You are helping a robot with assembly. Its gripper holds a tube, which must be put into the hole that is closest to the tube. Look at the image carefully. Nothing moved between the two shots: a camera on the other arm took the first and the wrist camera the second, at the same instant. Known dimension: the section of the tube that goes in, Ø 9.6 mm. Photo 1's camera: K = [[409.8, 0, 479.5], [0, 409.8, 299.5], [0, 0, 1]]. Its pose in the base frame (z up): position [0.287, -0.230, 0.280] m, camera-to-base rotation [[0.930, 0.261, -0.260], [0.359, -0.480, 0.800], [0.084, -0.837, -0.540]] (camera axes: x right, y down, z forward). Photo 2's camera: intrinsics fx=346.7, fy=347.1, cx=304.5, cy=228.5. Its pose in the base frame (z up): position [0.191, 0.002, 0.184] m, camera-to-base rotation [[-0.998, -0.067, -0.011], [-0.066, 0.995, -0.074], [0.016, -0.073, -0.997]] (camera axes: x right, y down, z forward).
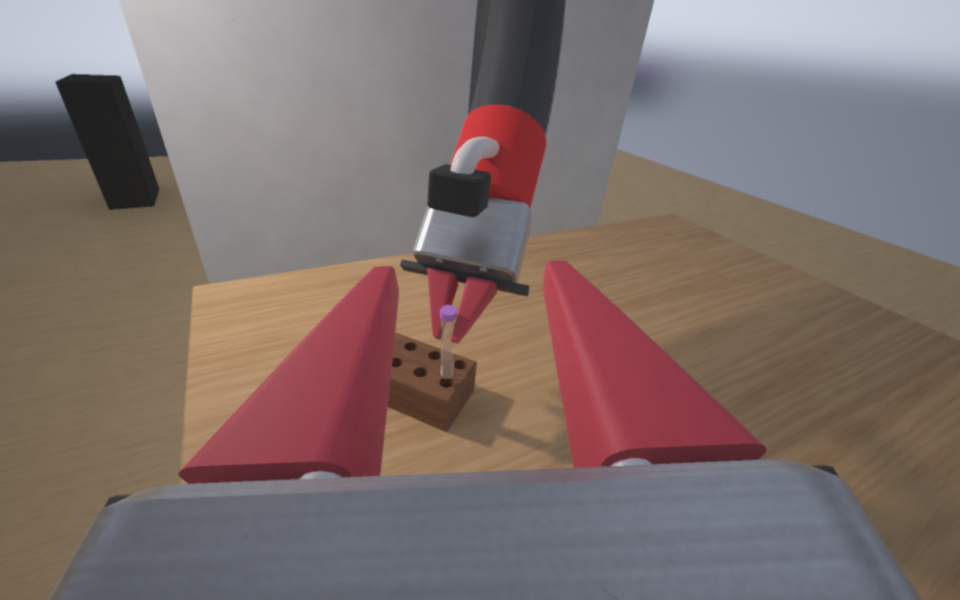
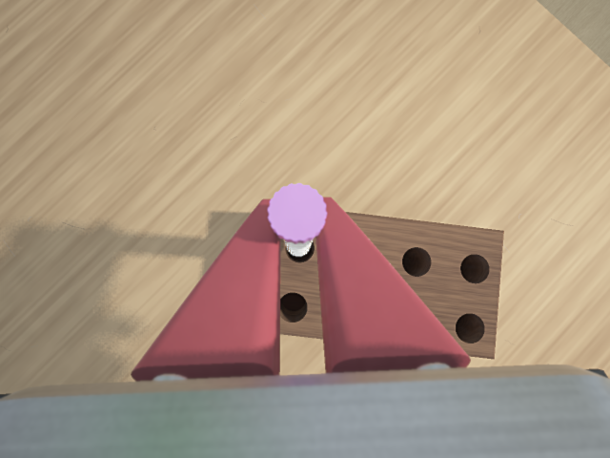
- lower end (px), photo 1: [447, 374]
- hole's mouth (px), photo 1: [446, 382]
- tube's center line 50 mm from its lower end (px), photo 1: [448, 328]
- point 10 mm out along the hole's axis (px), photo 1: [447, 373]
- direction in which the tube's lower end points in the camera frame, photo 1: [-0.06, 0.80, 0.60]
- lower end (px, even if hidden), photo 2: [298, 244]
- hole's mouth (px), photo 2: [299, 247]
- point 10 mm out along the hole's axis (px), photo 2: [299, 247]
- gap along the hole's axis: 10 mm
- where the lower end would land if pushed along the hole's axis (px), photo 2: [298, 245]
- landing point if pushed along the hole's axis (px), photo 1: [446, 383]

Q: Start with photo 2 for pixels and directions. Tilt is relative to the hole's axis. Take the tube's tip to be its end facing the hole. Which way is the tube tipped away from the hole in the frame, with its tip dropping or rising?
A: dropping

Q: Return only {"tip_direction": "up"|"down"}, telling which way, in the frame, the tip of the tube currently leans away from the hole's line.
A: {"tip_direction": "down"}

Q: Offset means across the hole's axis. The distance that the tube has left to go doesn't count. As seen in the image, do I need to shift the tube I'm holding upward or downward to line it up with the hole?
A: downward

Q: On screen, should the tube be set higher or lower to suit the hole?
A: lower
